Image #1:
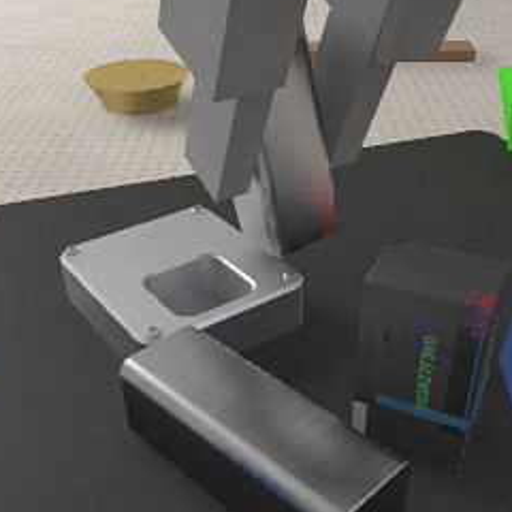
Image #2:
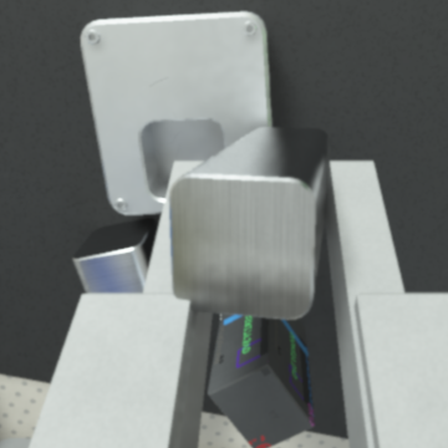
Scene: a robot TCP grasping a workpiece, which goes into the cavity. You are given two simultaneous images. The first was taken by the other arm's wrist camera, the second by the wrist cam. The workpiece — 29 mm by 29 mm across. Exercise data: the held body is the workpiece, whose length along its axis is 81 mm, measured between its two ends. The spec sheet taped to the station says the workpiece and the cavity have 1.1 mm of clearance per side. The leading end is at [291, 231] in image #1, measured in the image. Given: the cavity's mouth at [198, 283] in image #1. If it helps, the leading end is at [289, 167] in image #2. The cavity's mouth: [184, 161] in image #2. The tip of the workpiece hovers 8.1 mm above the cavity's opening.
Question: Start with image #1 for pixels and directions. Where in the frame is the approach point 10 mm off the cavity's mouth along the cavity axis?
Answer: [196, 259]

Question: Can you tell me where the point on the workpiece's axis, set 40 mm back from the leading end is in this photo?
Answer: [267, 127]

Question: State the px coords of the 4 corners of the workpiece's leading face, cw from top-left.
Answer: [240, 236], [300, 206], [343, 226], [280, 259]

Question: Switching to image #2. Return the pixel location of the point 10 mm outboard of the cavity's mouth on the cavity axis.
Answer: [179, 169]

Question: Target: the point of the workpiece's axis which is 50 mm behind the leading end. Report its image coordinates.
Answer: [266, 205]

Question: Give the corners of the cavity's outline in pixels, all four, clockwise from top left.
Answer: [138, 123], [221, 119], [228, 196], [149, 200]

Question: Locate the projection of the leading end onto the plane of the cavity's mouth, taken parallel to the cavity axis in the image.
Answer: [288, 160]

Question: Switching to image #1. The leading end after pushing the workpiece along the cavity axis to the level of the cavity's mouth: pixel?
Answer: [291, 250]

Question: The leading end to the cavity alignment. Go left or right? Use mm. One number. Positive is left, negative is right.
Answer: 34

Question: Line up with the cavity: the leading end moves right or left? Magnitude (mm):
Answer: Left, 34 mm

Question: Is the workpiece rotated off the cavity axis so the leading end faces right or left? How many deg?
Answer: Right, 11 degrees

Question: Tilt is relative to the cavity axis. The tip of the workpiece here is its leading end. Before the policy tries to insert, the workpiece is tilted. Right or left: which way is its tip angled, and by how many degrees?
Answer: Right, 11 degrees

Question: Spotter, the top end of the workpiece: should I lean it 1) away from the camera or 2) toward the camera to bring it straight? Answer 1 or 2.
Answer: 2

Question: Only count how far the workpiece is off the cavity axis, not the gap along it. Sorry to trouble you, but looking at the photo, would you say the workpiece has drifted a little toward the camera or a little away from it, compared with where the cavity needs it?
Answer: away

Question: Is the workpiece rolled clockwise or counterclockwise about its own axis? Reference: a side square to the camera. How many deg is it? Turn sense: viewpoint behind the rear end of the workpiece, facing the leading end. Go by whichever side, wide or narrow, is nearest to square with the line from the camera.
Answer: Counterclockwise, 28 degrees

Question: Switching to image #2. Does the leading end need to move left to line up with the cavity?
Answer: Yes

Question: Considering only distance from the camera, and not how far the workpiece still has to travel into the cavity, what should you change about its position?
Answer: Move it farther from the camera

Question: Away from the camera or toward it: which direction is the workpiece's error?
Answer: Toward the camera.
